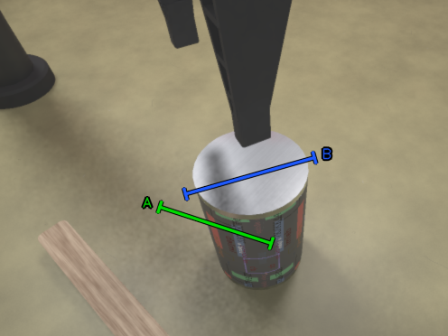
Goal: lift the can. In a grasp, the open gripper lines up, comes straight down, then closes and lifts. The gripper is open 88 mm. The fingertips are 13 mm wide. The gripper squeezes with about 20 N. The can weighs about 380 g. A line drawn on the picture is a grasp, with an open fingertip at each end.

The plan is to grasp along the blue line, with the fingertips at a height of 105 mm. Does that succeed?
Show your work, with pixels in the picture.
Open fingertips: [185, 194] and [314, 157]
Way in: clear.
The fingers overlap it by 5 mm from their tips.
Width at the pads: 73 mm
Once gripped, the pads press on it head-on.
Weight: about 380 g
Center of mass: [256, 216], 2 mm horizontally from the middle of where it's gripped
The pads can hold that.
Answer: Yes
